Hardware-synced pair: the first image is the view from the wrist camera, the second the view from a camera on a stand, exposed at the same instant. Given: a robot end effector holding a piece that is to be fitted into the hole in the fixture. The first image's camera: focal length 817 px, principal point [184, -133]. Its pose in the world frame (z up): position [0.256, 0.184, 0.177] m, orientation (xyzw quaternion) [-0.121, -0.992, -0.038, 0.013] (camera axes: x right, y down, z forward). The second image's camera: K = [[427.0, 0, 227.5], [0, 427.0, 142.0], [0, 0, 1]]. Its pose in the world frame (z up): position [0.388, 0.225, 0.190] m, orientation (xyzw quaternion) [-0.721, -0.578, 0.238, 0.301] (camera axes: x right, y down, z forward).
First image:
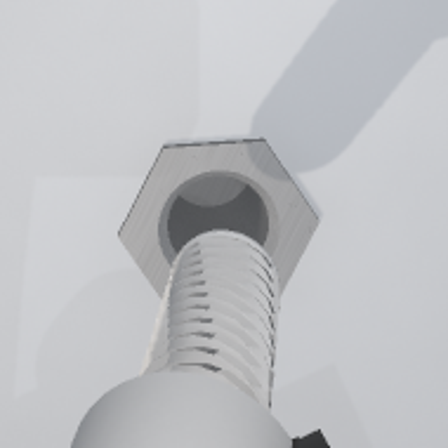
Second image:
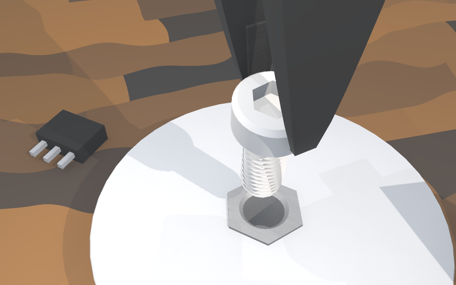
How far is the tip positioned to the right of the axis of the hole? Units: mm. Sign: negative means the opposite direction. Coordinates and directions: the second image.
-3
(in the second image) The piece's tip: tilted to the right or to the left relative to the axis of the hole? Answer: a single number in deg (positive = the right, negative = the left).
-2
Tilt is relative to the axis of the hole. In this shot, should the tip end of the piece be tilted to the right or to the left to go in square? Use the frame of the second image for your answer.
It should be tilted to the right.
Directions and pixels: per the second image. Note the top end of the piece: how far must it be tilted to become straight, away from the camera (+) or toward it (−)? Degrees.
11°
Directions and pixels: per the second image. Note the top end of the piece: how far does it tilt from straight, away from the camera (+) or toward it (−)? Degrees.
-11°
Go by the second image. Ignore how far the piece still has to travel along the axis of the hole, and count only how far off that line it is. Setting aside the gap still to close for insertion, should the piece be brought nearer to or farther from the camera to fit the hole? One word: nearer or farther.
farther
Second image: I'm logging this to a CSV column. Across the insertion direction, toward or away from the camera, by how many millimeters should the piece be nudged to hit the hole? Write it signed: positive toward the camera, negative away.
-1
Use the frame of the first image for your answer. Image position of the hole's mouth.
[219, 229]
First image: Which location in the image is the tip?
[226, 279]
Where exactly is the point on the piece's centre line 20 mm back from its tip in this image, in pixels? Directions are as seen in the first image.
[211, 354]
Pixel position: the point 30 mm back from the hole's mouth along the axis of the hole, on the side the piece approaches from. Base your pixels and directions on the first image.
[232, 319]
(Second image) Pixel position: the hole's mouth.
[264, 207]
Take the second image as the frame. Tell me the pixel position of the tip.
[260, 179]
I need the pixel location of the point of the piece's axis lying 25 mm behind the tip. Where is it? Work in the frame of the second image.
[265, 151]
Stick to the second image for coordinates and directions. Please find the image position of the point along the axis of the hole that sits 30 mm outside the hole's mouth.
[268, 168]
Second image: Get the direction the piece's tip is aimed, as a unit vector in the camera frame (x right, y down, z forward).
[-0.02, 0.56, 0.83]
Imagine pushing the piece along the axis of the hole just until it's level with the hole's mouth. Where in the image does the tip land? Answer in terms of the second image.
[258, 208]
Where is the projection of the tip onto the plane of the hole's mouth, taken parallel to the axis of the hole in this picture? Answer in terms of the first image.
[216, 216]
